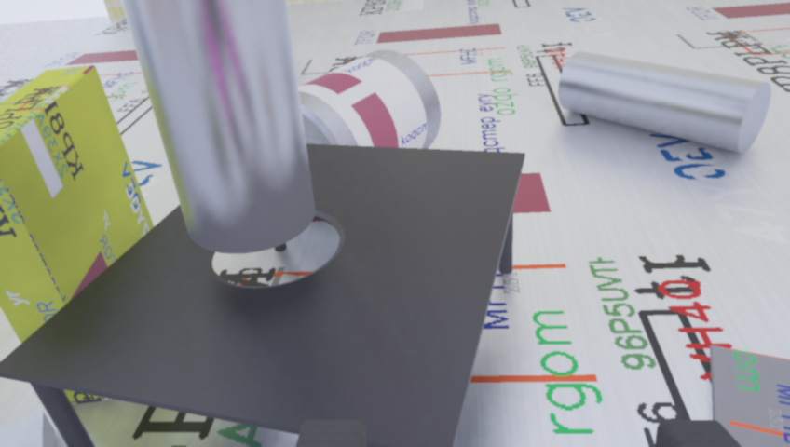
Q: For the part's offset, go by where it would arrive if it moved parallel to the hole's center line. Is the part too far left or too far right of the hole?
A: left

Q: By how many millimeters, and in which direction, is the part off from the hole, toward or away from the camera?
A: 2 mm toward the camera

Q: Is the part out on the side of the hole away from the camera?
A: No

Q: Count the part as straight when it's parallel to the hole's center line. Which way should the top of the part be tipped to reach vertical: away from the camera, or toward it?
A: away

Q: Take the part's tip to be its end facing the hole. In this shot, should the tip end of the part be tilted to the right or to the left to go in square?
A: It should be tilted to the right.

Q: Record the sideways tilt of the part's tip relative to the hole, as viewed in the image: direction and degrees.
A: Left, 2°
